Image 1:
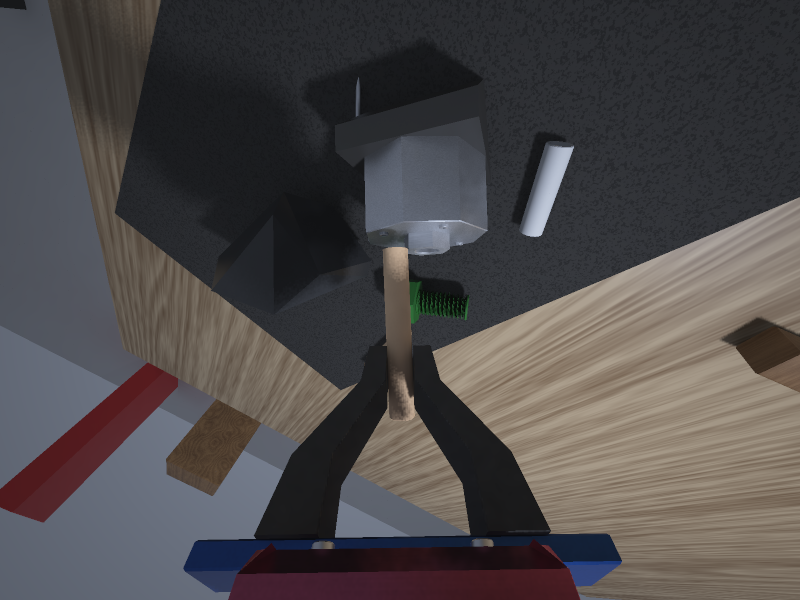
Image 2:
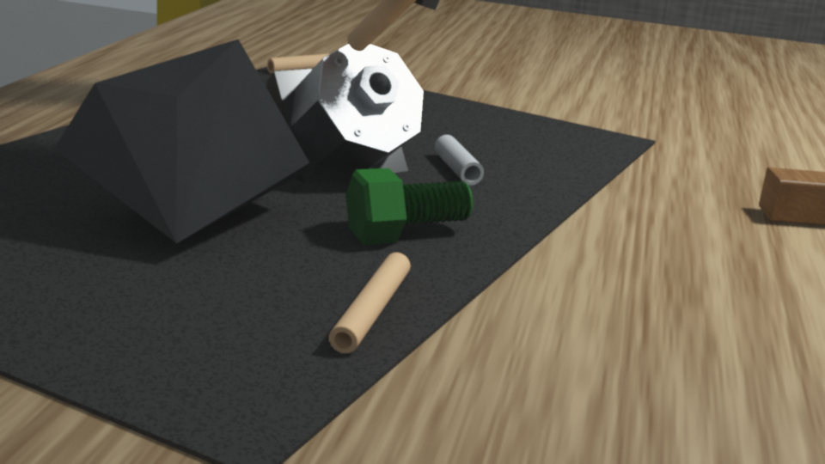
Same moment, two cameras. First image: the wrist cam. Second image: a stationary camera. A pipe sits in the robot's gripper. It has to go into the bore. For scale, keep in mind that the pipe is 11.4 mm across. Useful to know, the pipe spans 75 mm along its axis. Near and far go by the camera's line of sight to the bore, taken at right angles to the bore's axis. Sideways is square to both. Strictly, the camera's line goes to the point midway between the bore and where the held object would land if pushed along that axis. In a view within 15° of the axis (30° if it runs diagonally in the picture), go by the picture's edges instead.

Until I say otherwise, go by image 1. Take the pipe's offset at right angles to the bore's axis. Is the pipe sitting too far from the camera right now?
No
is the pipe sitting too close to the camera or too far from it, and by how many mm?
too close to the camera, 19.5 mm
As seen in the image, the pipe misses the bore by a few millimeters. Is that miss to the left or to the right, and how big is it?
To the left, 15.1 mm
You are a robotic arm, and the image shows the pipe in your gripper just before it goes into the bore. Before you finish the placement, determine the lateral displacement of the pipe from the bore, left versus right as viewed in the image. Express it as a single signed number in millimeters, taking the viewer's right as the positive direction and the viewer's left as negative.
-15.1 mm
